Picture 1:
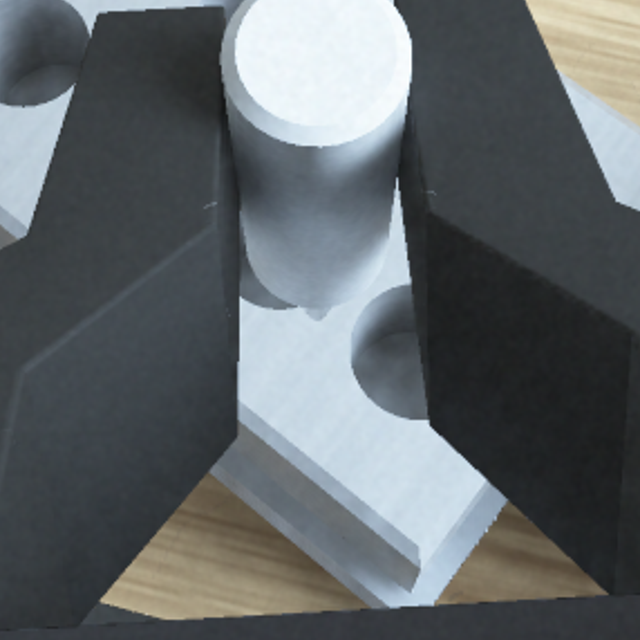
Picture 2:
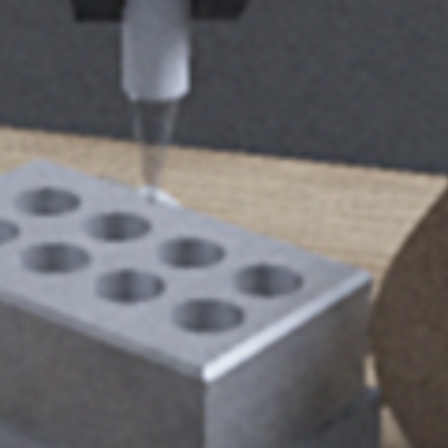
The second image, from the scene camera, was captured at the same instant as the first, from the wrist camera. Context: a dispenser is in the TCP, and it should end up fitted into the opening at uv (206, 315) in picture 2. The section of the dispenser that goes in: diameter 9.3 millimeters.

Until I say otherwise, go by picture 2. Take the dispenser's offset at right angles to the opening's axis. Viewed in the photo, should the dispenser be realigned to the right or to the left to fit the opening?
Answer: Right

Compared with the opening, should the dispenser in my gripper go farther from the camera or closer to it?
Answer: It should go farther from the camera.

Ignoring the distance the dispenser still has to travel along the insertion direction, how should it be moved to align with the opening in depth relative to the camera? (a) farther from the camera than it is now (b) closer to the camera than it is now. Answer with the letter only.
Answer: a

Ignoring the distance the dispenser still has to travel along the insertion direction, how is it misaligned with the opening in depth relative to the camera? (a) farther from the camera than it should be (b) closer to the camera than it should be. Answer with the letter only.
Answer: b
